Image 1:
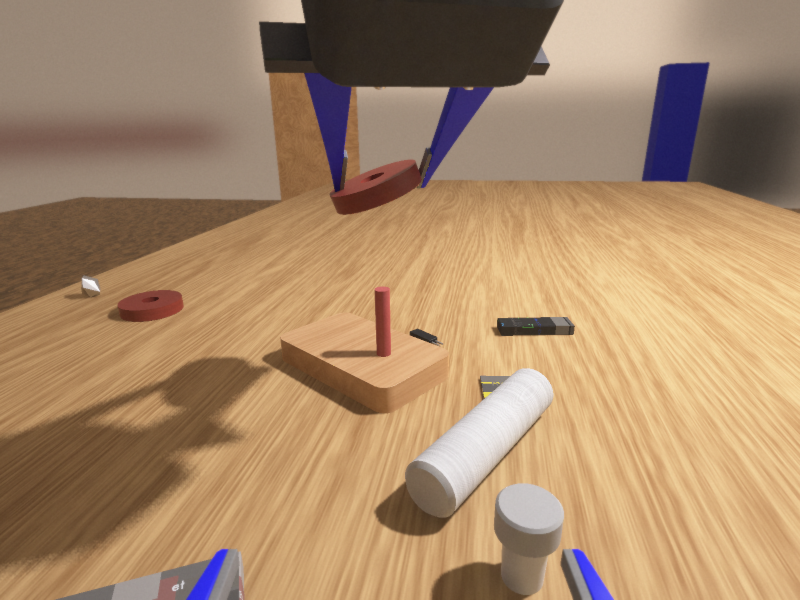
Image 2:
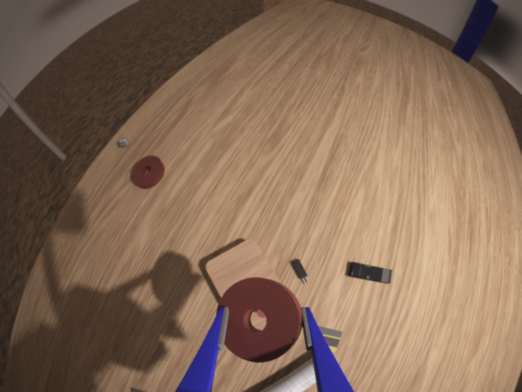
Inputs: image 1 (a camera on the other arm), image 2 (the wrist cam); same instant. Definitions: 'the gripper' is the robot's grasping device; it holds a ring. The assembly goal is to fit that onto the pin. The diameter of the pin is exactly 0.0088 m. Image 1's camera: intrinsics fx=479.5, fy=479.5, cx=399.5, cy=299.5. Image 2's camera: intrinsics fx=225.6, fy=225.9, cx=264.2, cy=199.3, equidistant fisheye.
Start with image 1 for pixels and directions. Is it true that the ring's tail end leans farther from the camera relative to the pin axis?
No
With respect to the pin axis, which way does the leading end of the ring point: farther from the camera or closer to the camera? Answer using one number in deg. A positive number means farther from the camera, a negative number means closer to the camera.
+4.4
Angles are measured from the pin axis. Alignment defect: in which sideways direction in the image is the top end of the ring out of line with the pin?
Left
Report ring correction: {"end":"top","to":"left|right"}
{"end":"top","to":"right"}
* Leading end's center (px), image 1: [379, 195]
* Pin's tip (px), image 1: [382, 289]
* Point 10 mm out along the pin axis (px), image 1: [381, 272]
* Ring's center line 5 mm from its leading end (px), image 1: [375, 186]
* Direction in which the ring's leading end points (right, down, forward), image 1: [0.34, 0.85, 0.41]
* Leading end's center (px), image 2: [261, 319]
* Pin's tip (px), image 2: [262, 312]
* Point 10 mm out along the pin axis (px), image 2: [262, 313]
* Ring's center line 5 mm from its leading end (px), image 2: [258, 319]
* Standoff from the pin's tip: 52.6 mm
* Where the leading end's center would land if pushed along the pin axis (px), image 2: [262, 312]
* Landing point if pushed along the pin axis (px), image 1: [381, 289]
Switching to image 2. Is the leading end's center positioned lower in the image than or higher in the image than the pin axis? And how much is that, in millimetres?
0.0 mm
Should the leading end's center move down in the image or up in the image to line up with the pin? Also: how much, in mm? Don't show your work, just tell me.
0.0 mm
